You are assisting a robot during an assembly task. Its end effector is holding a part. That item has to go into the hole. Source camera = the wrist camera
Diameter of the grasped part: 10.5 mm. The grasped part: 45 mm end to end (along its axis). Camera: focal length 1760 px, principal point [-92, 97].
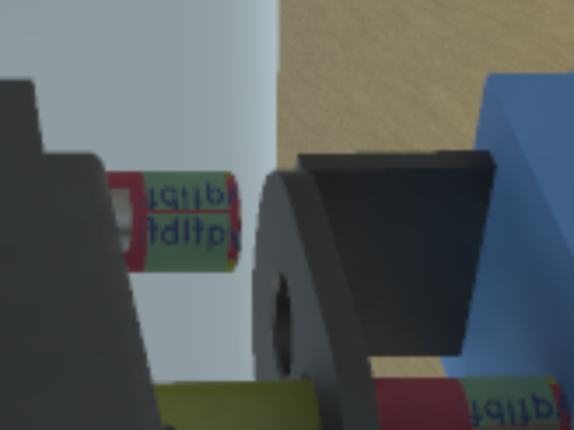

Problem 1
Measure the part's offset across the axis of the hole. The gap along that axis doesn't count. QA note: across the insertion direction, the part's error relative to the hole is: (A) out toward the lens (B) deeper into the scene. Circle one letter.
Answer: A

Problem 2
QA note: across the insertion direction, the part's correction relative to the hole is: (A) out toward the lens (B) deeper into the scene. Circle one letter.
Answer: B

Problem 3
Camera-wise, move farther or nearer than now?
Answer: Farther

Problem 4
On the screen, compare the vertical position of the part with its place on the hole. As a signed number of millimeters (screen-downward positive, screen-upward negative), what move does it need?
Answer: +10.8 mm

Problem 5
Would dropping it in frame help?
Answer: Yes

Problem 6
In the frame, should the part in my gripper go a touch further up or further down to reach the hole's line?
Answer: down
